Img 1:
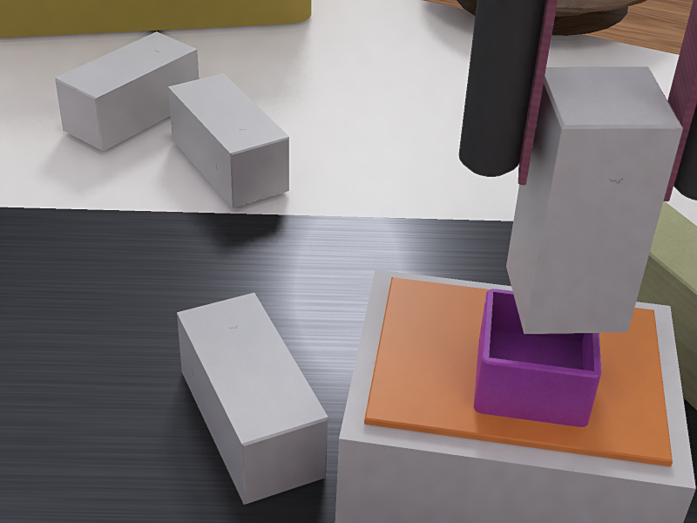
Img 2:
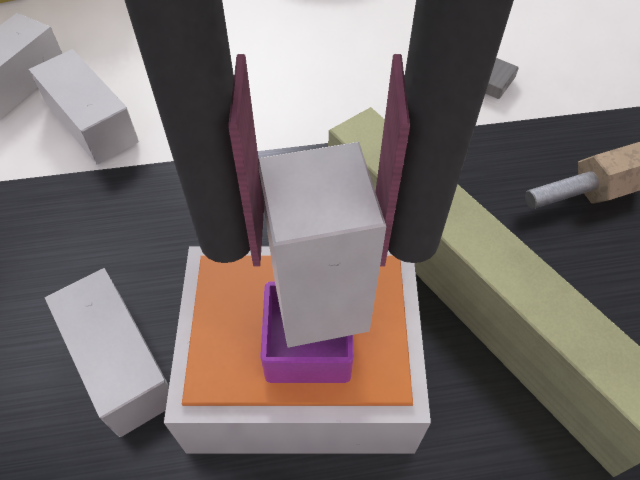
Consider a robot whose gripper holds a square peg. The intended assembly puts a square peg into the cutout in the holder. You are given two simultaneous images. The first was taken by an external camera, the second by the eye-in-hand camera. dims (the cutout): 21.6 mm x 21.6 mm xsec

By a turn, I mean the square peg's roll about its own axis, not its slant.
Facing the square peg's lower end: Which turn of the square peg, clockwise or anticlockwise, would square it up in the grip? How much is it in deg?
12 deg anticlockwise
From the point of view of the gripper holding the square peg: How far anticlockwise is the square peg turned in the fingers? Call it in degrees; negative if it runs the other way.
12
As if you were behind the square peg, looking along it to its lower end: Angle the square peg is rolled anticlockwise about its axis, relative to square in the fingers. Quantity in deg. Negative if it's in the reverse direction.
12
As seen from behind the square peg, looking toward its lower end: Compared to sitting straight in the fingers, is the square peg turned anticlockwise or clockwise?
anticlockwise
